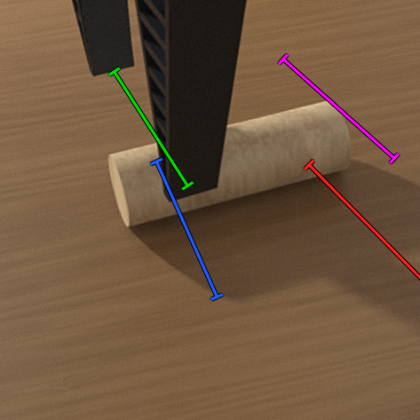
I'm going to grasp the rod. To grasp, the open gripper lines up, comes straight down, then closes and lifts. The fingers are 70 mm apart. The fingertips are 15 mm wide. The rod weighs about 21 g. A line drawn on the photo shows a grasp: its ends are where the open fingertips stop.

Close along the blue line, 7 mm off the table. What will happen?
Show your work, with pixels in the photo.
Open fingertips: (156, 161) and (216, 296)
Way in: clear.
The fingers overlap it by 17 mm from their tips.
Width at the pads: 27 mm
Once gripped, the pads press on it head-on.
Weight: about 21 g
Center of mass: (230, 162), 22 mm horizontally from the middle of where it's gripped
The pads can hold that.
Answer: It's held firmly, and lifts cleanly.
